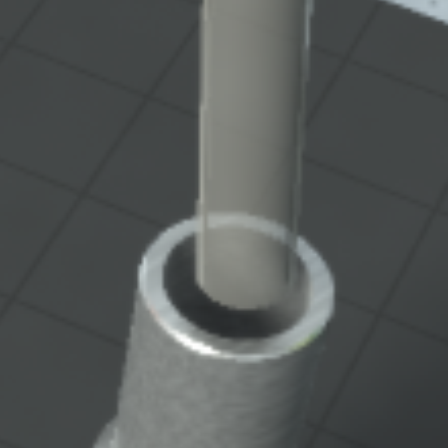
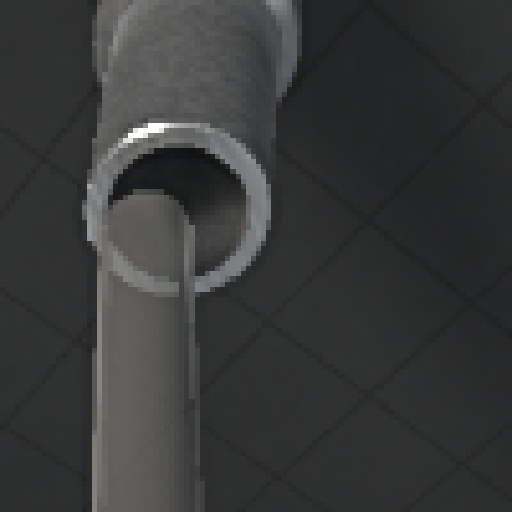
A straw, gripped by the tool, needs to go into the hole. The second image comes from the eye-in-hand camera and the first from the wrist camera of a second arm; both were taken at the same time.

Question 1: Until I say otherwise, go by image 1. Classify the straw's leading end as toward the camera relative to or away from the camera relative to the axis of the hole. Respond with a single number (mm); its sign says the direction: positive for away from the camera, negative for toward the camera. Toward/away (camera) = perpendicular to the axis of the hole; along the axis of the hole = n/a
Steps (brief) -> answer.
Image 1: leading end at (245, 273), hole at (237, 282)
Image 2: leading end at (145, 236), hole at (176, 215)
Let g be the gap along the axis, d the offset away from image 1's camera, and s the offset to the right in image 1
s ≈ 0.7 mm
In image 1 it looks 1.0 mm out along the axis: 0.67 g + 0.74 d = 1.0
In image 2 it looks -3.2 mm across the axis (right is positive): 0.95 d - 0.32 s = -3.2
Solving: g = 5.0 mm, d = -3.1 mm
Answer: -3.1
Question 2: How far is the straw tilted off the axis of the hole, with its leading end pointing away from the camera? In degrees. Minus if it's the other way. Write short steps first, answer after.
If it were straight, the straw would be seen about 42° from end-on
It's seen about 45° from end-on
Its back end leans 45 - 42 = 3° away from the camera, so its leading end points toward the camera
Answer: -3
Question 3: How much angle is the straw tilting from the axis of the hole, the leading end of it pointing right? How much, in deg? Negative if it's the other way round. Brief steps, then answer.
Leading end at (245, 273)
30 mm back along its center line: (254, 52)
If it were straight, that would be at (289, 65)
The difference has a component of 36.5 px left
At about 10.53 px/mm, that's 36.5 / 10.53 = 3.5 mm
Its back end leans asin(3.5 / 30) = 7° that way, so its leading end points right
Answer: 7
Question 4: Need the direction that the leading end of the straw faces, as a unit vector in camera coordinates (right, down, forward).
[0.04, 0.71, 0.70]
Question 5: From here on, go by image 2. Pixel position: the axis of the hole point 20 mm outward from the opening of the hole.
(164, 328)
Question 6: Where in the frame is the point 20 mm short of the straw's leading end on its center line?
(145, 336)
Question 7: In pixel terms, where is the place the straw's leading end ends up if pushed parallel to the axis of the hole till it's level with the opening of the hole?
(148, 210)
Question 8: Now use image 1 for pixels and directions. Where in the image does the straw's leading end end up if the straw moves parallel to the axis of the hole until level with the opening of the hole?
(239, 305)
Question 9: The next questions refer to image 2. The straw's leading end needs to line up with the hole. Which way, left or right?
Right
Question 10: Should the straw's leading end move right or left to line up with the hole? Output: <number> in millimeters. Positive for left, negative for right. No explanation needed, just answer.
-3.2
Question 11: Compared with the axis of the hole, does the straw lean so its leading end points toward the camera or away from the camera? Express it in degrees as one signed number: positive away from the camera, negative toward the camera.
6
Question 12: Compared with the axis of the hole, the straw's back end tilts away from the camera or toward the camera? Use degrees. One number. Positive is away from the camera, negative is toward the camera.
-6
